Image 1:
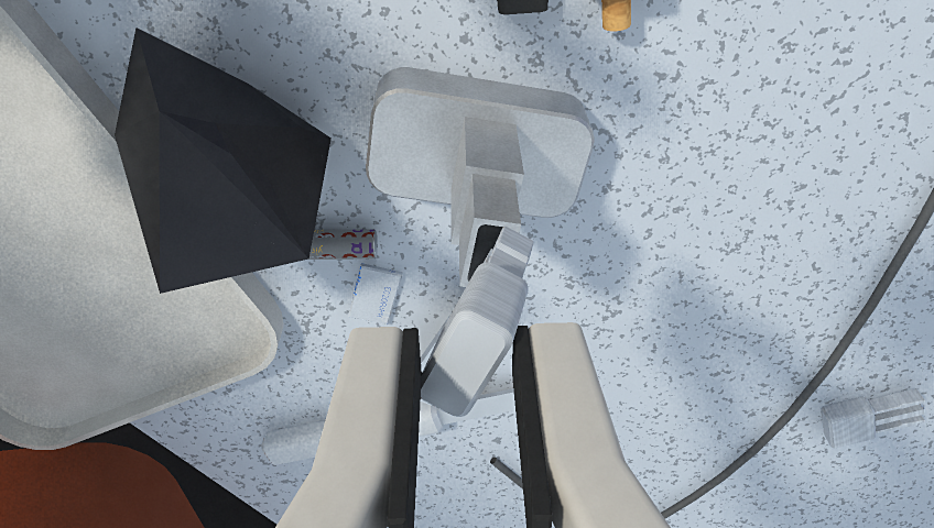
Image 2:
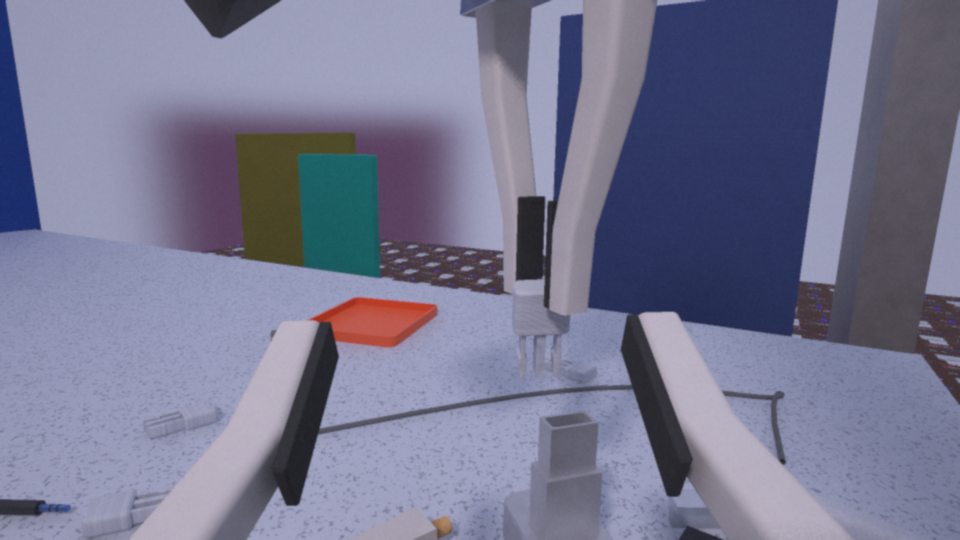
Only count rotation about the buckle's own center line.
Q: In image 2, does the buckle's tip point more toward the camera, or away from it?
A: away
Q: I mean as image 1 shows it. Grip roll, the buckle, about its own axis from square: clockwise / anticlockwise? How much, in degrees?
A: clockwise, 26°
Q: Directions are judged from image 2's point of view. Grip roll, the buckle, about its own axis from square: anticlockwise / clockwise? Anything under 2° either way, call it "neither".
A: clockwise
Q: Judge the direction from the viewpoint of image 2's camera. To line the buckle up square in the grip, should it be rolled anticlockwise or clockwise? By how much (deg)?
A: anticlockwise, 26°
